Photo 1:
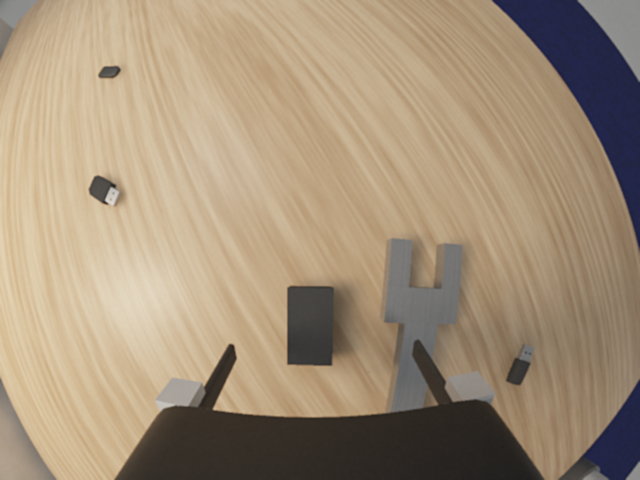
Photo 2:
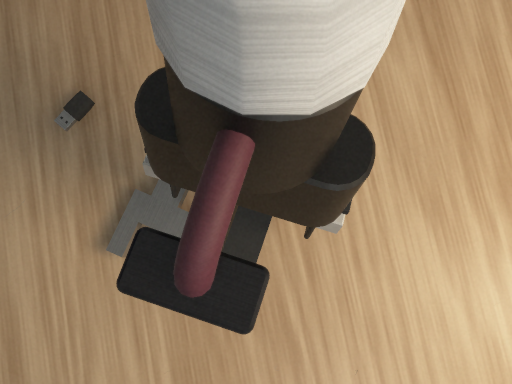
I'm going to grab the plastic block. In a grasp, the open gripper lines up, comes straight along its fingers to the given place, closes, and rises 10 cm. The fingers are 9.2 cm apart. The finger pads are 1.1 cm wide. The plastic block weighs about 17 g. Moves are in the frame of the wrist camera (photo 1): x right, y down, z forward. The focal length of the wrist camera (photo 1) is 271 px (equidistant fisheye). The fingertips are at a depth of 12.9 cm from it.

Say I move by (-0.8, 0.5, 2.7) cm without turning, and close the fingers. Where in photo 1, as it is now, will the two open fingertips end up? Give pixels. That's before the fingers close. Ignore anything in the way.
(237, 341) and (385, 340)

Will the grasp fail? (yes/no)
no

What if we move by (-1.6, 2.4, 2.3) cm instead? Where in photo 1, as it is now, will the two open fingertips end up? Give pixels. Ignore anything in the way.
(226, 368) and (372, 370)

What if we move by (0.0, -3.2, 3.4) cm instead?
(249, 281) and (397, 278)

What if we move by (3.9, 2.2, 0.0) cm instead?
(310, 391) and (468, 374)
